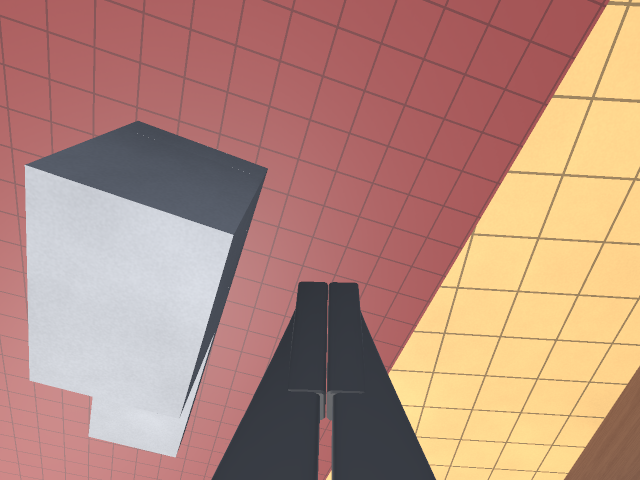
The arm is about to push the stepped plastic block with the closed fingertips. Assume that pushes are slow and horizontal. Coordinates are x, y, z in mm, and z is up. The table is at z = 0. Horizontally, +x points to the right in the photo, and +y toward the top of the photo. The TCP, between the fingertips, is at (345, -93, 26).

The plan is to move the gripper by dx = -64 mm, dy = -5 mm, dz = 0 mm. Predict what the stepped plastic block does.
It slides, and turns counterclockwise by about 15° (seen from above).
